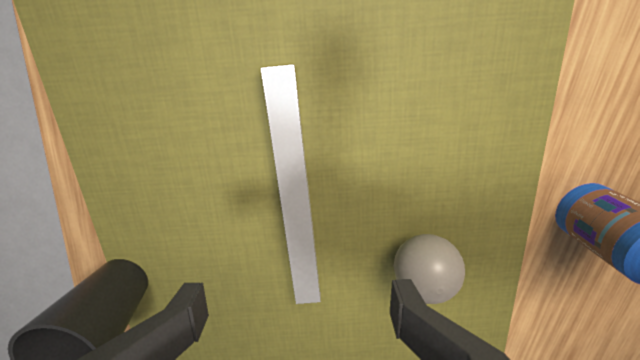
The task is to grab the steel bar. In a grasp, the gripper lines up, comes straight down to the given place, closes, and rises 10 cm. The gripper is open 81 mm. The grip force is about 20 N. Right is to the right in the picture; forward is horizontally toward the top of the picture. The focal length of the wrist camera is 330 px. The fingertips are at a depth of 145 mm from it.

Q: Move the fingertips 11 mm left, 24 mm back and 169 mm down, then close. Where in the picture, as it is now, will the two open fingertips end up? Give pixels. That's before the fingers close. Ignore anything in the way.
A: (254, 192) and (340, 191)

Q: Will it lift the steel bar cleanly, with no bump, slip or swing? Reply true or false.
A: true

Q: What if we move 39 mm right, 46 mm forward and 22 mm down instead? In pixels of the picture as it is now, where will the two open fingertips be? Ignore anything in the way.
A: (294, 182) and (474, 179)

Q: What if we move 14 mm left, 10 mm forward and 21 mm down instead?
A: (188, 251) and (354, 249)

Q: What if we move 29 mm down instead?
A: (223, 259) and (378, 257)

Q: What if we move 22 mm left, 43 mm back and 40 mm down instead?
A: (199, 309) and (333, 307)

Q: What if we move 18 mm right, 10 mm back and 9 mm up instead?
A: (245, 332) and (436, 329)

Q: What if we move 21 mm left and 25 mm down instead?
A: (180, 264) and (338, 262)

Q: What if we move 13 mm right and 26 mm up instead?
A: (218, 348) and (439, 345)

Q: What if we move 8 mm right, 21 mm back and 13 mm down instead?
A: (234, 313) and (396, 311)
